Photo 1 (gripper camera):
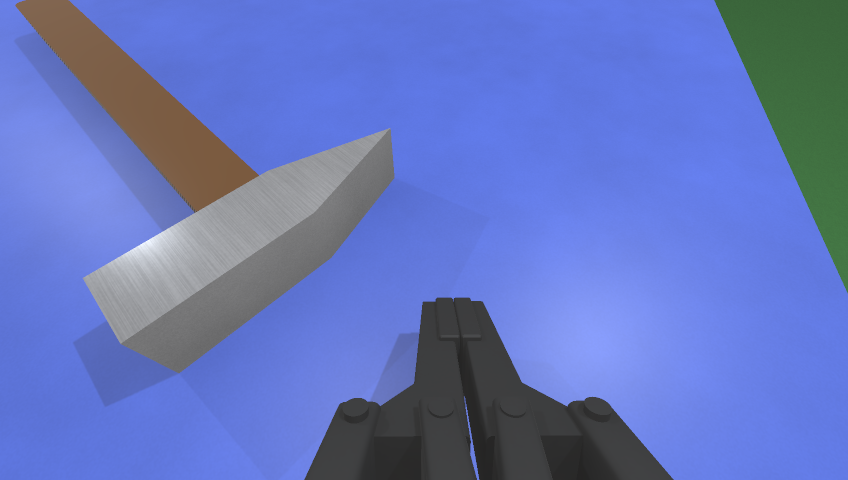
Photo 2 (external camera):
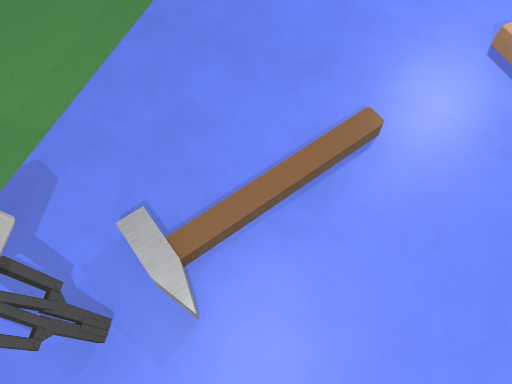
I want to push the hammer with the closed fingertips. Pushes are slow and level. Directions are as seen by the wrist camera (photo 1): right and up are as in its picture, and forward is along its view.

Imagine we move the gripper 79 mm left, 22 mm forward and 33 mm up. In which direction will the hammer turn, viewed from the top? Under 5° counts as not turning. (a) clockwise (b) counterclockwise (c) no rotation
c

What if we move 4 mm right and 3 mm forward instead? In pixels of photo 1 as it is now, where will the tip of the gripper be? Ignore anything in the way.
(464, 321)

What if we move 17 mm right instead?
(507, 323)
